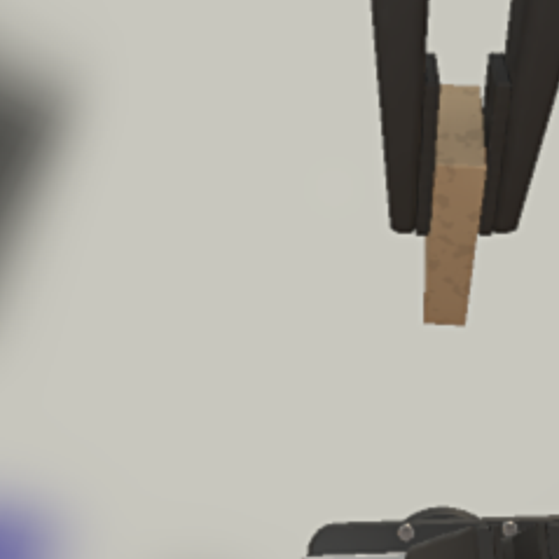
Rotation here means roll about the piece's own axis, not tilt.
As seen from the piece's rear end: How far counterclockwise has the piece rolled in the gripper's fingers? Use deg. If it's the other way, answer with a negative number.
-4.2
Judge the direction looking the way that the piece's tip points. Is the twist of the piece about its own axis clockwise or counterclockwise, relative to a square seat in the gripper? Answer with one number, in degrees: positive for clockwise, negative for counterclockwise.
4.2
